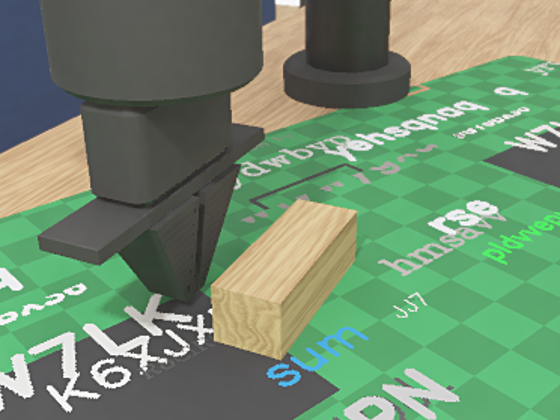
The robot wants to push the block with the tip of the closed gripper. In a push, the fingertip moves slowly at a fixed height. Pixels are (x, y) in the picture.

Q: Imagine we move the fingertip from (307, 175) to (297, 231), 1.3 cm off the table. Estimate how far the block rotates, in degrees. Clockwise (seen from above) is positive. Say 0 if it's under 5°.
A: 0

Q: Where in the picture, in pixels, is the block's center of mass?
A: (290, 271)

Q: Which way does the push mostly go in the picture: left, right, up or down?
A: down
